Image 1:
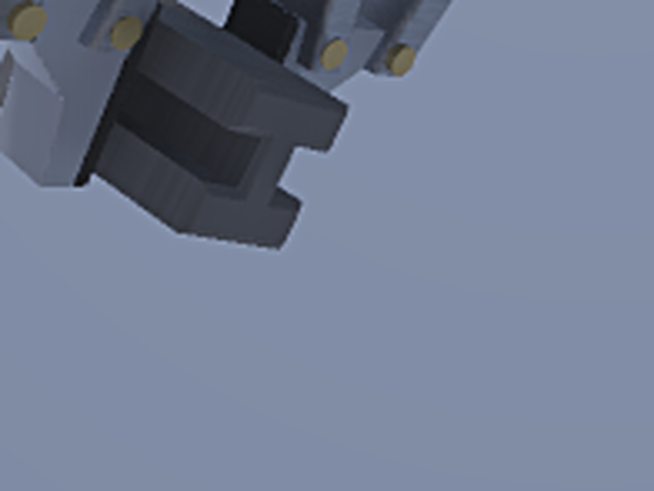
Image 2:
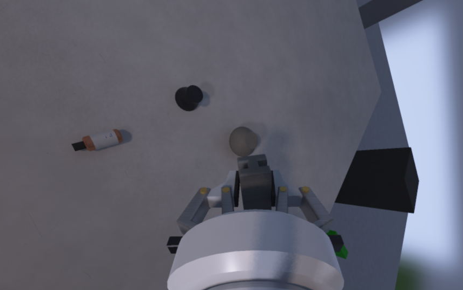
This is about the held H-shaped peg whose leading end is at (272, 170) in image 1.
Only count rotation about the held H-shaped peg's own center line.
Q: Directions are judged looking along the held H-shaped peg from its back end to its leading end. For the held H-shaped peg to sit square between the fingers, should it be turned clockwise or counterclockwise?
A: Clockwise
